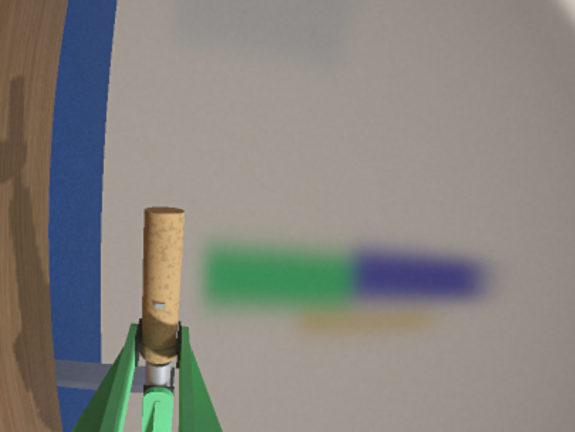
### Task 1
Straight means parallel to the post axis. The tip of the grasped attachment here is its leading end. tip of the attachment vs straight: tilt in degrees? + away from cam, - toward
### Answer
-7°
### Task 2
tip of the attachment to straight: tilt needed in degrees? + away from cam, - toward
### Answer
+7°
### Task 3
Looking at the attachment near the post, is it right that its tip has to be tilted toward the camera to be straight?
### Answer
No
